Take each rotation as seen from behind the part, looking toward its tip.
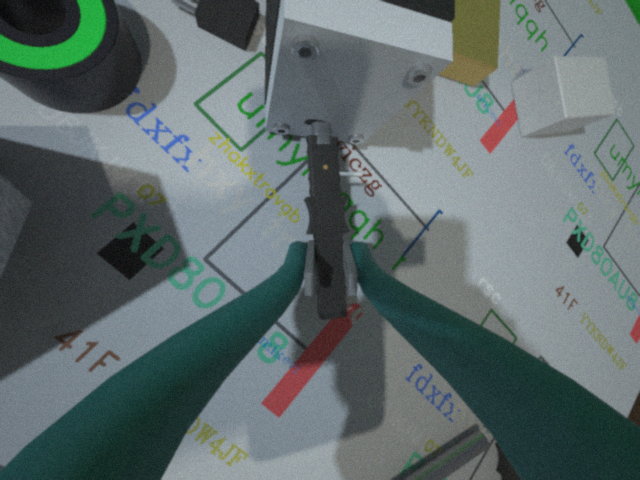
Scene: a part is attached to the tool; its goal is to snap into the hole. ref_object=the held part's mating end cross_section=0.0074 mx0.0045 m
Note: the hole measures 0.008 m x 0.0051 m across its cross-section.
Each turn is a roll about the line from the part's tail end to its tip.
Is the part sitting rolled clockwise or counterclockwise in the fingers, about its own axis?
clockwise
